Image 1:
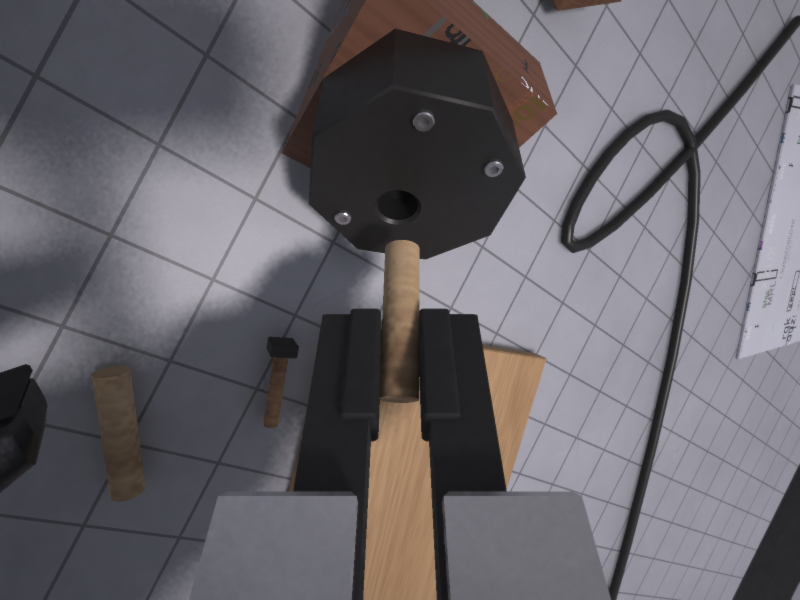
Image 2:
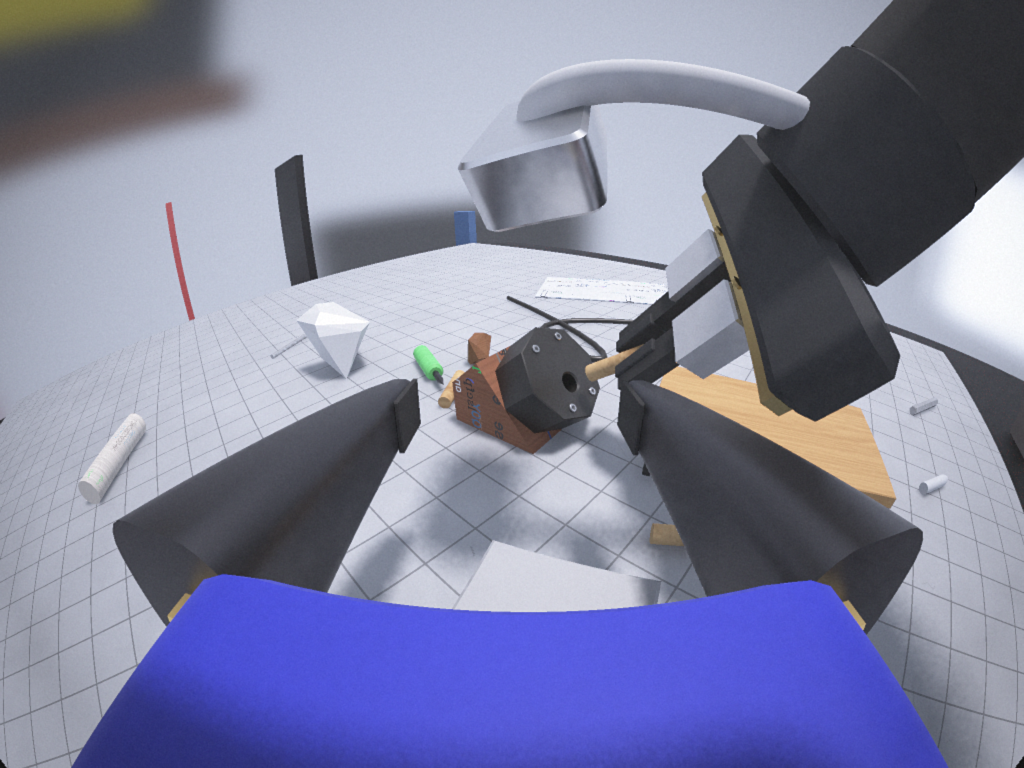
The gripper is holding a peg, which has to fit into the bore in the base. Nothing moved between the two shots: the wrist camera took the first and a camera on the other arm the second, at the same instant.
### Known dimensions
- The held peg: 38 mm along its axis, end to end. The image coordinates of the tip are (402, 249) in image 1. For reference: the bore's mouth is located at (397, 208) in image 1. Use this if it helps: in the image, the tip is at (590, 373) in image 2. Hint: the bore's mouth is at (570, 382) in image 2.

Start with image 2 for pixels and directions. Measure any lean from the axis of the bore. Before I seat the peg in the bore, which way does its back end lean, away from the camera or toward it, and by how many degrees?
Away from the camera, by 6 degrees.
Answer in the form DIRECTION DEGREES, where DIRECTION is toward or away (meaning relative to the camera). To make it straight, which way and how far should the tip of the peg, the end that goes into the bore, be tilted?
away 6
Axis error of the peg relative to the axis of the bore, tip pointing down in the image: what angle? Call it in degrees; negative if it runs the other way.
-7
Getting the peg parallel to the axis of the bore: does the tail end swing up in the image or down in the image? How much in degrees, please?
Up, 7°
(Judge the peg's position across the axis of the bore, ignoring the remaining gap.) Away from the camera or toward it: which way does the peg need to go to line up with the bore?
toward
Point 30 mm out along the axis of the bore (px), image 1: (396, 300)
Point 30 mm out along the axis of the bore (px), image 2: (611, 359)
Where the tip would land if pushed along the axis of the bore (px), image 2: (574, 382)
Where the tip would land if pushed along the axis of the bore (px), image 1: (402, 214)
